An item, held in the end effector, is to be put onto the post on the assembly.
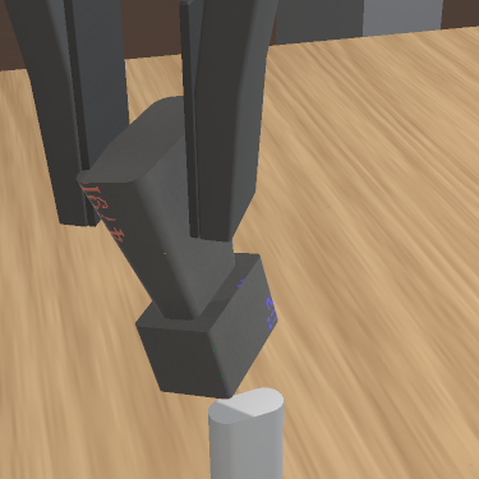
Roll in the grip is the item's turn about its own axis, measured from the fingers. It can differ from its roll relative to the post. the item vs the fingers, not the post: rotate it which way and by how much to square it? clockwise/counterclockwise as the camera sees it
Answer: counterclockwise, 10.7°
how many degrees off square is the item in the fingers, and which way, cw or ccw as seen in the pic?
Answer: 10.7° cw
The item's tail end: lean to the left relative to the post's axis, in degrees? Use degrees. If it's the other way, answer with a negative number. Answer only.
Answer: 13.1
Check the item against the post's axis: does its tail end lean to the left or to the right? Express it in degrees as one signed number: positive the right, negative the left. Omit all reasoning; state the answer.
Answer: -13.1
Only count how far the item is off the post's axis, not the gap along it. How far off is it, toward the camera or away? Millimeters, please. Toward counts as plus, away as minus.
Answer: +1.8 mm
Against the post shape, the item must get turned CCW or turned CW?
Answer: CW
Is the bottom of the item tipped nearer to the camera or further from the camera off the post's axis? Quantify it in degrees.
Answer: further, 1.1°
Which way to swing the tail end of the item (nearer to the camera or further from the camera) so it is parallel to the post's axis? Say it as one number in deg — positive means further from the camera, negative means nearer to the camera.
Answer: 1.1
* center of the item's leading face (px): x=220, y=354
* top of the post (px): x=246, y=405
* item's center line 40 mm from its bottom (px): x=160, y=169
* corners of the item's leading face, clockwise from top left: x=212, y=314, x=280, y=319, x=231, y=401, x=157, y=392
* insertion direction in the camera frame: [0.01, 0.87, 0.50]
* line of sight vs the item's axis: 53.4°
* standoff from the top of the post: 13.8 mm
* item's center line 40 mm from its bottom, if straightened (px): x=215, y=160
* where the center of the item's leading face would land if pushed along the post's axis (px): x=222, y=411
